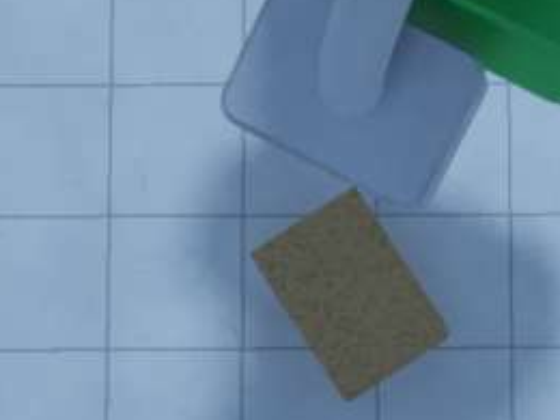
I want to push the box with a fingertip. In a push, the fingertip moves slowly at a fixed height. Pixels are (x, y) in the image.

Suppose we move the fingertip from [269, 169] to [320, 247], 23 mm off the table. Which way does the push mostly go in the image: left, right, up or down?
down

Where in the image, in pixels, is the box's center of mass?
[351, 297]

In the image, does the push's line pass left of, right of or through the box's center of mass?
Through it

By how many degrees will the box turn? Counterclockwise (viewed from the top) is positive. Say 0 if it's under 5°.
0
